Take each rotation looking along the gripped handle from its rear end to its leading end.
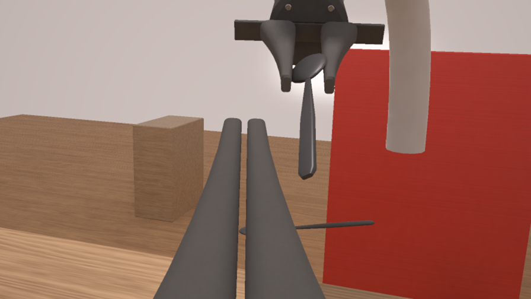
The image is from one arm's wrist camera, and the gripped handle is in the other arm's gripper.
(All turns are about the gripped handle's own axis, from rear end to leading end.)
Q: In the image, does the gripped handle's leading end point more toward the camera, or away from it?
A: toward

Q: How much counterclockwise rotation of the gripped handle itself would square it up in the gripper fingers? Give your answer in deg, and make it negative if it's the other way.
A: 30
